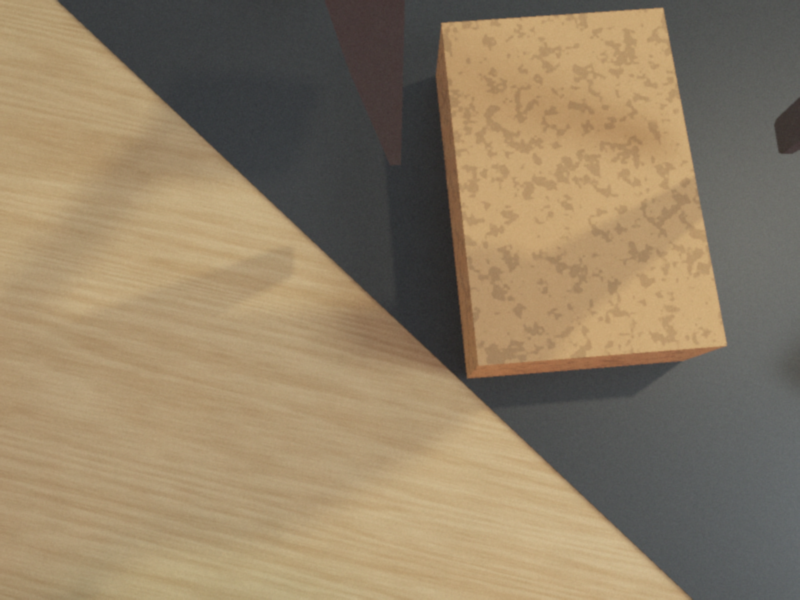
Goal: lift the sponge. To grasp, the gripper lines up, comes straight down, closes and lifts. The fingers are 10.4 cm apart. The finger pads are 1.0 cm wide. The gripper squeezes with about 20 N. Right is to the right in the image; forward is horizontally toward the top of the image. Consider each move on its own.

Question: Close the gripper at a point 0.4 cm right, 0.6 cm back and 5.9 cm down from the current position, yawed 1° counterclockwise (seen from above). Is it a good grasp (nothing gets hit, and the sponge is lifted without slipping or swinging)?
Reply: No

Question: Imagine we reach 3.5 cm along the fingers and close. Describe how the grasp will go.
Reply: It's held firmly, and lifts cleanly.

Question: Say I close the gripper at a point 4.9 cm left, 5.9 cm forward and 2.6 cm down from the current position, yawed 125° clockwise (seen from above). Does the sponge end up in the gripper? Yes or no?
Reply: No
